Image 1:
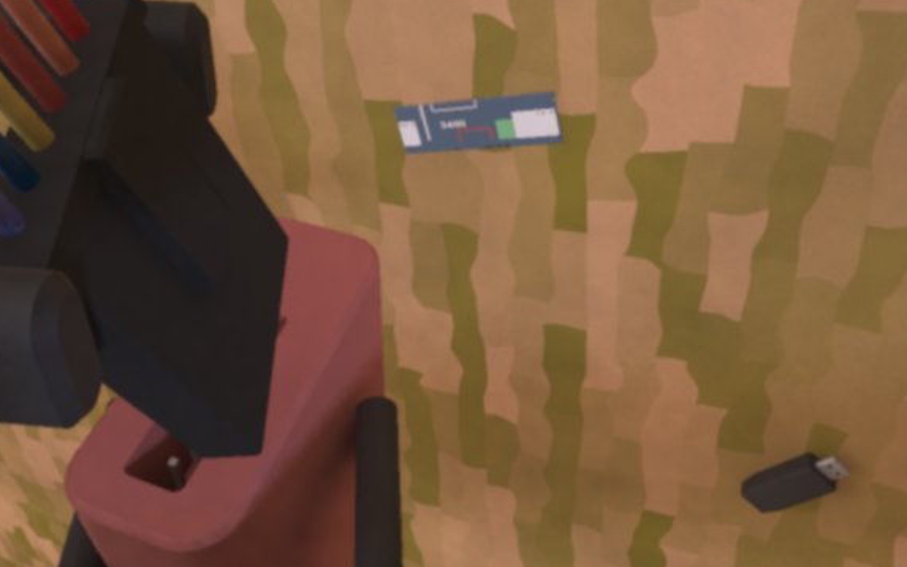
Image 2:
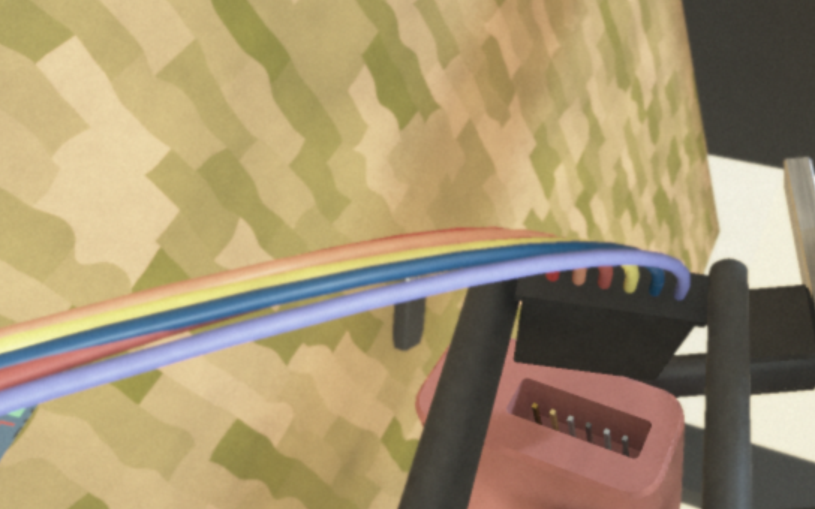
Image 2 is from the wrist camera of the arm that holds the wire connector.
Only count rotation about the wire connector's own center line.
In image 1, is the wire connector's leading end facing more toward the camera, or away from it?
away
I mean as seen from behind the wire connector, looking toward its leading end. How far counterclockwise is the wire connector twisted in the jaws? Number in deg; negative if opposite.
-2.2
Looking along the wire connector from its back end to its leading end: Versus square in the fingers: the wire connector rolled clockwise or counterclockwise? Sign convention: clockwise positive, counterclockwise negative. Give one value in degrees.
+2.2
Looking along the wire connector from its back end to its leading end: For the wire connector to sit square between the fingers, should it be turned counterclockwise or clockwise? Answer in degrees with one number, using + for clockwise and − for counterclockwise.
-2.2
